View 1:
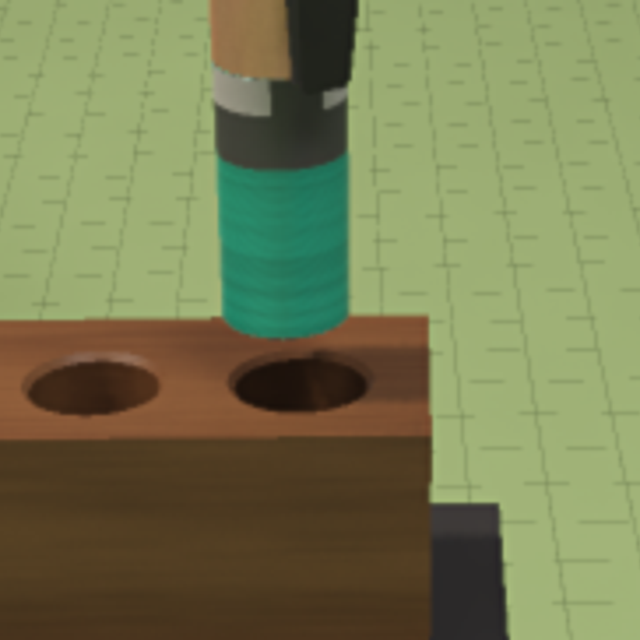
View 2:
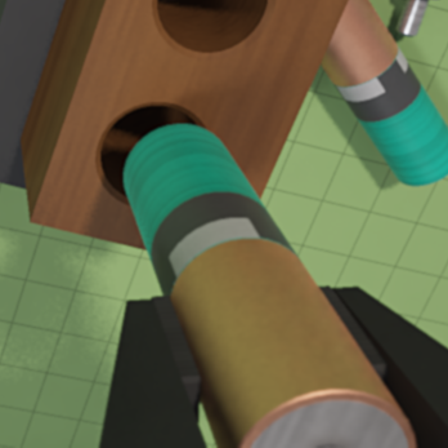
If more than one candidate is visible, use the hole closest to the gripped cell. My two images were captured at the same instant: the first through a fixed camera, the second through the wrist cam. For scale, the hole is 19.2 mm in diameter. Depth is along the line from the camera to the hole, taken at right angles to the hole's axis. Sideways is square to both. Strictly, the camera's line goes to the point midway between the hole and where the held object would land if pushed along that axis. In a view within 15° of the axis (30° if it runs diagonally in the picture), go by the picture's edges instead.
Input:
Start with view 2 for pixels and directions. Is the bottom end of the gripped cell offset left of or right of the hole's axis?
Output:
right
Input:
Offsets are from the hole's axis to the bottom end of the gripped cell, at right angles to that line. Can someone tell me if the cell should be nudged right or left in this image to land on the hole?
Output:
It should be nudged left.
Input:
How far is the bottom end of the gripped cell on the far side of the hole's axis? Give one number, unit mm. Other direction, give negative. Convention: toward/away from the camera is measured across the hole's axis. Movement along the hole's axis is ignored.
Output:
-0.4
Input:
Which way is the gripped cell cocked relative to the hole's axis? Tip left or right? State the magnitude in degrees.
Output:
0.0 degrees
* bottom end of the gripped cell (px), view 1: (286, 313)
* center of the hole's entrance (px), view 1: (300, 380)
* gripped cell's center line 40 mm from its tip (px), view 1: (279, 33)
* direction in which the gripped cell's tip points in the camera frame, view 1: [0.04, 0.81, 0.59]
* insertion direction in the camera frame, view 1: [0.04, 0.81, 0.59]
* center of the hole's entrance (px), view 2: (153, 156)
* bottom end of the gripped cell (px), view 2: (176, 173)
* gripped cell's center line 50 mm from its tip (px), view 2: (273, 367)
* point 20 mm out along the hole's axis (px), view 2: (178, 210)
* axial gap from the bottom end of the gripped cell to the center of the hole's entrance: 9.7 mm
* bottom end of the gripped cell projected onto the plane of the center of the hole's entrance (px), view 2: (164, 149)
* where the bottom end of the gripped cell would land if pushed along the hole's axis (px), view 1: (287, 376)
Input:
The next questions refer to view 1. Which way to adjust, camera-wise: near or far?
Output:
Near.
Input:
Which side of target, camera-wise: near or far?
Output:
Far.
